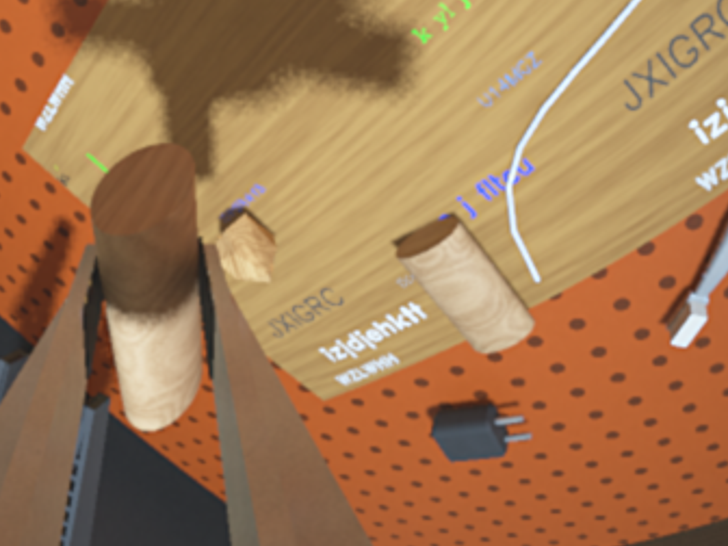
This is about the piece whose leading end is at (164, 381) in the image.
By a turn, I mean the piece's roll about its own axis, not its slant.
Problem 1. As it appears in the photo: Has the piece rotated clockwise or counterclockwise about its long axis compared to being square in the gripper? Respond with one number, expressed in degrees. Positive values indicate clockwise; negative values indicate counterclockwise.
20.5
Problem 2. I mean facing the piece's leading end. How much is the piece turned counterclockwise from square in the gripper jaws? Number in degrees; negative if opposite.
20.5
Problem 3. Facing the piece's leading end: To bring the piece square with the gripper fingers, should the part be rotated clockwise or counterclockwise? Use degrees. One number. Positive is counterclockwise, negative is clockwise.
-20.5
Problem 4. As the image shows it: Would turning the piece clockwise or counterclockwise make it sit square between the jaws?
Counterclockwise
